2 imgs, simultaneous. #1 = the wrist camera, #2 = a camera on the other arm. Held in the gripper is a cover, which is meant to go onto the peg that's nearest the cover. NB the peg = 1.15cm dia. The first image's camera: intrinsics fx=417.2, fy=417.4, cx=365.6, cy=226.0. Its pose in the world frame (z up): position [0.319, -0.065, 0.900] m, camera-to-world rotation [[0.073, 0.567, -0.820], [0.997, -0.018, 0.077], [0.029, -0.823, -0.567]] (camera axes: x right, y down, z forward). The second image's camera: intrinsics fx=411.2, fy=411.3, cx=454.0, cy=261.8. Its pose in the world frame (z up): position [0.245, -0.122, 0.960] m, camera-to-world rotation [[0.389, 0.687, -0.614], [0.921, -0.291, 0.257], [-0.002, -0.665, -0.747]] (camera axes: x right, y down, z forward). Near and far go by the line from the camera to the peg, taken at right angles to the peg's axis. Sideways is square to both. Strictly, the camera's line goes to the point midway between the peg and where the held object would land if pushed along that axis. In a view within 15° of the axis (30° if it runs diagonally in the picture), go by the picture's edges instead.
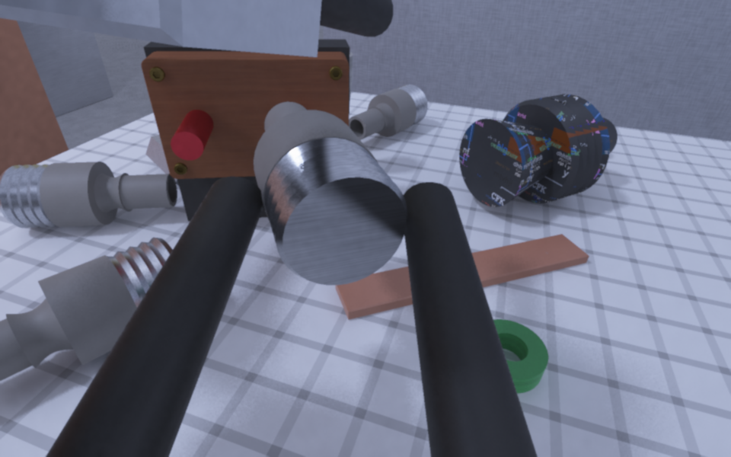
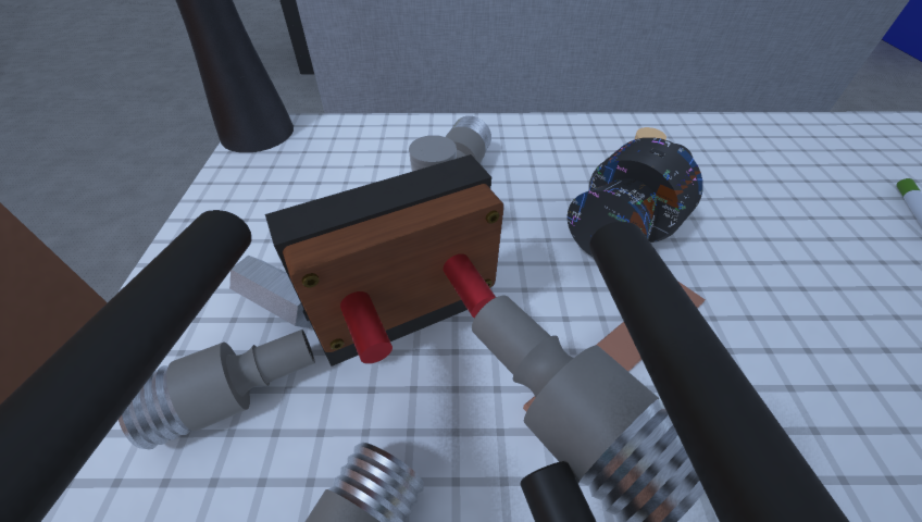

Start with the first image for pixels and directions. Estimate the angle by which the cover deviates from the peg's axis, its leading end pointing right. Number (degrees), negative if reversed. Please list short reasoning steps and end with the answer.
Leading end at (288, 125)
50 mm back along its center line: (323, 191)
If it were straight, that would be at (285, 197)
The difference has a component of 37.9 px right
At about 3.94 px/mm, that's 37.9 / 3.94 = 9.6 mm
Its tail end leans asin(9.6 / 50) = 11° that way, so its leading end points left
Answer: -11

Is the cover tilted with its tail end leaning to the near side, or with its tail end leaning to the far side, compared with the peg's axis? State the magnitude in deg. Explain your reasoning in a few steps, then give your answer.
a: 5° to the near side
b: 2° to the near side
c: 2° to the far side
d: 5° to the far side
Leading end at (288, 125)
50 mm back along its center line: (323, 191)
If it were straight, that would be at (285, 197)
The difference has a component of 5.3 px to the near side
At about 3.39 px/mm, that's 5.3 / 3.39 = 1.6 mm
Its tail end leans asin(1.6 / 50) = 2° that way, so its leading end points to the far side
Answer: b

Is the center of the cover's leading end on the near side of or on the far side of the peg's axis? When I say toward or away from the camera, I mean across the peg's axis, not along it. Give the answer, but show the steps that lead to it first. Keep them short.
The first image: leading end at (288, 125), peg at (301, 143)
The second image: leading end at (490, 314), peg at (484, 307)
Let g be the gap along the axis, d the offset away from the first image's camera, and s the offset to the right in the first image
s ≈ -4.8 mm
In the first image it looks -6.1 mm out along the axis: 0.39 g + 0.92 d + 0.03 s = -6.1
In the second image it looks 2.9 mm out along the axis: 0.87 g + 0.44 d + 0.21 s = 2.9
Solving: g = 9.9 mm, d = -10.7 mm
Answer: near side
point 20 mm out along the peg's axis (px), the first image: (302, 166)
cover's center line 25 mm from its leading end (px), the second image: (544, 367)
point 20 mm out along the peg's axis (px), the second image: (513, 350)
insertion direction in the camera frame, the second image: [-0.45, -0.67, 0.60]
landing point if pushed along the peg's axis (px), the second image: (476, 293)
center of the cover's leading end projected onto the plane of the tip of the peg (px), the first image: (289, 115)
